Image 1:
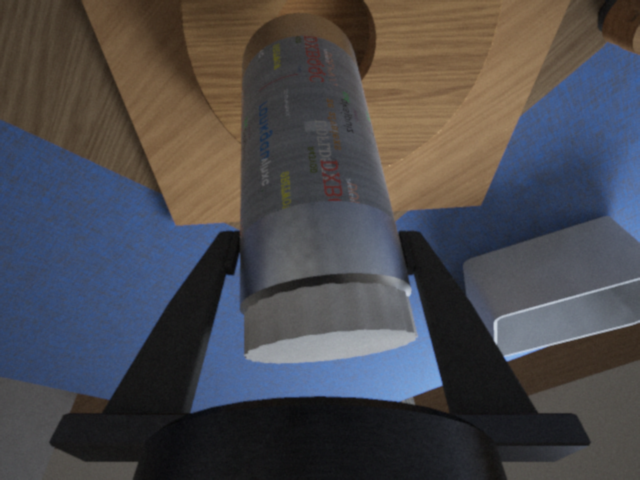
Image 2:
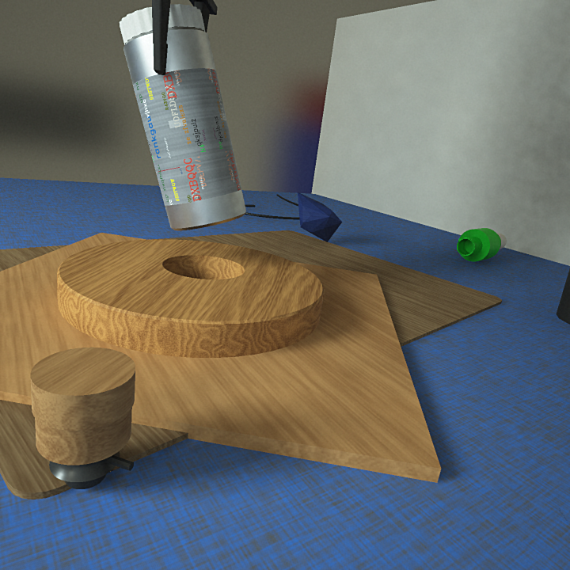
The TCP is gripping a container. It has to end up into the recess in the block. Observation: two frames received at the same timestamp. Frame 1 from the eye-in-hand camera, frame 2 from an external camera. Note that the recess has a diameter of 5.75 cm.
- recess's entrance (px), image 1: (325, 47)
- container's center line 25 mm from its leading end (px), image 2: (201, 186)
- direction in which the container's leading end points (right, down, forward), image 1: [-0.10, -0.88, 0.46]
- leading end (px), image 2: (209, 221)

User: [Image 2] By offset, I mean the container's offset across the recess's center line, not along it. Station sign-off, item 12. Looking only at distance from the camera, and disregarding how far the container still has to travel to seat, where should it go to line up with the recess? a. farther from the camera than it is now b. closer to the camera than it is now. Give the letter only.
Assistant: b

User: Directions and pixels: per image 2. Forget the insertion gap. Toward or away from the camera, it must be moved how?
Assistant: Toward the camera
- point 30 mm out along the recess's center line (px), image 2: (207, 224)
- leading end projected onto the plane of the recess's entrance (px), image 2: (206, 260)

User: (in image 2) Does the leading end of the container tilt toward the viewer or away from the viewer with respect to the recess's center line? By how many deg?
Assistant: 4° toward

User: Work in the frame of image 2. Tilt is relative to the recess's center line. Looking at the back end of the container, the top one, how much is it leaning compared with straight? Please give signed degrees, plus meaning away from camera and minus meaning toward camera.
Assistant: +4°
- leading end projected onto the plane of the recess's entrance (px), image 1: (296, 53)
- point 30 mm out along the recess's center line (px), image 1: (331, 64)
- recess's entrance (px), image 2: (204, 266)

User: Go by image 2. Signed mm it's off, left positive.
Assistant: -1.1 mm
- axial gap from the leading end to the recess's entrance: 29.0 mm
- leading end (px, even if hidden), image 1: (299, 70)

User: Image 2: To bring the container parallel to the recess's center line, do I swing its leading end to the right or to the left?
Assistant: left

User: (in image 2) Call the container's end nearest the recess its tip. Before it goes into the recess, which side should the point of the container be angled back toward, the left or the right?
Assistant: It should be angled back toward the left.
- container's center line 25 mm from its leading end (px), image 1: (303, 106)

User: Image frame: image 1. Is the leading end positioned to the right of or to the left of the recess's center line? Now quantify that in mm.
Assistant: 15.9 mm left

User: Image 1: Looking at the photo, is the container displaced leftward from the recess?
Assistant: Yes
